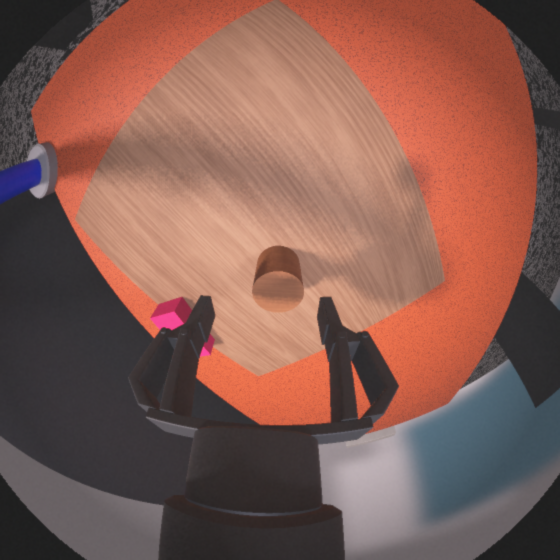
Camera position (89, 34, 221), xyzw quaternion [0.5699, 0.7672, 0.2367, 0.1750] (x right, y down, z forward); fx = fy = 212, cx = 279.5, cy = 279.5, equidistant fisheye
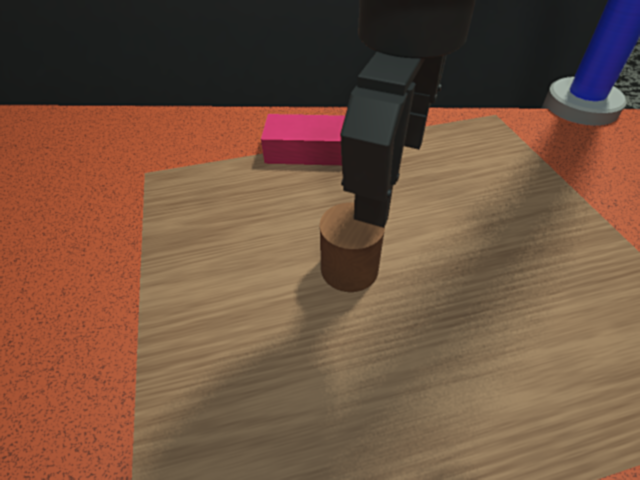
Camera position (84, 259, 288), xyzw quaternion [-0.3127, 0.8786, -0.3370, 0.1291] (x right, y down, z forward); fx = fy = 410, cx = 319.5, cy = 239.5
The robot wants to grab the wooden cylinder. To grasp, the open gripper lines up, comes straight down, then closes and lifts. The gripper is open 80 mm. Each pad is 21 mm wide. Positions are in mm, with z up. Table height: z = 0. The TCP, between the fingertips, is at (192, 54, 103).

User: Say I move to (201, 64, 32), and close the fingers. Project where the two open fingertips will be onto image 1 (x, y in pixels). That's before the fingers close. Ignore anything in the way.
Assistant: (238, 269) and (313, 270)

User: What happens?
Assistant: It's held firmly, and lifts cleanly.

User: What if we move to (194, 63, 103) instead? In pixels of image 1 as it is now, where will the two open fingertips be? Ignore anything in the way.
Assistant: (224, 309) and (327, 310)

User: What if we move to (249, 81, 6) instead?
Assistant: (247, 292) and (308, 293)
